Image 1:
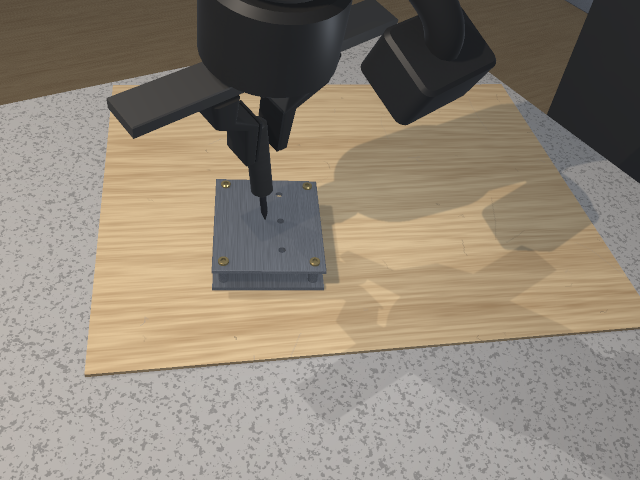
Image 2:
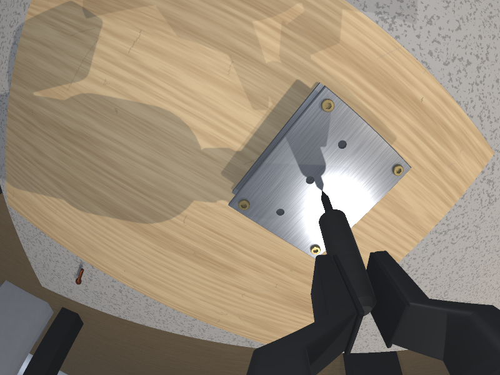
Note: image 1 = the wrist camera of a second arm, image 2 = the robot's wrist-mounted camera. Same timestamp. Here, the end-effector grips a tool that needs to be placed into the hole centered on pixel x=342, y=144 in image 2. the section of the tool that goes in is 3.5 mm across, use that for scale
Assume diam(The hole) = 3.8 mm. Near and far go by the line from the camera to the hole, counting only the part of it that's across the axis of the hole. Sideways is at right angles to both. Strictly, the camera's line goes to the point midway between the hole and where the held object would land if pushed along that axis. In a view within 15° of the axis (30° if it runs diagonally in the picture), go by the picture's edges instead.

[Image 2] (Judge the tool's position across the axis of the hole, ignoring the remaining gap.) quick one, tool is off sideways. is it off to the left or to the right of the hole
to the left

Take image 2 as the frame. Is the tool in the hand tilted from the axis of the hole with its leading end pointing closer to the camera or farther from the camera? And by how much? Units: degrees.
7 deg closer

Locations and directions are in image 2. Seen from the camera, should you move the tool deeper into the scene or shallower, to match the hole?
Shallower

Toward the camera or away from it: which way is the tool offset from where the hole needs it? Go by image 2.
Away
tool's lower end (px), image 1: (265, 219)
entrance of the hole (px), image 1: (282, 250)
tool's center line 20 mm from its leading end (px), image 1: (261, 189)
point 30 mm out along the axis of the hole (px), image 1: (285, 205)
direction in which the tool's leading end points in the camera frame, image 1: [0.01, 0.73, 0.68]
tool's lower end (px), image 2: (322, 191)
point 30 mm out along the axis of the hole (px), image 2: (363, 175)
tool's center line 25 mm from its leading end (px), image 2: (335, 229)
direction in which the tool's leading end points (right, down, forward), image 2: [0.00, -0.56, 0.83]
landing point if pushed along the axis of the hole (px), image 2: (322, 191)
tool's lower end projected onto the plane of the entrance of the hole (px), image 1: (265, 220)

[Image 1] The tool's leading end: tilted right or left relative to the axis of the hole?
right

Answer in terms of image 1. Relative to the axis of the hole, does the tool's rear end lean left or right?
left

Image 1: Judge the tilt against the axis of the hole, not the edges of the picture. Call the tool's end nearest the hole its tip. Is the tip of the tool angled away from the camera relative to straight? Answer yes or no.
no

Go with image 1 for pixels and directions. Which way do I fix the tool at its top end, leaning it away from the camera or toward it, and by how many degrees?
Toward the camera, 2°
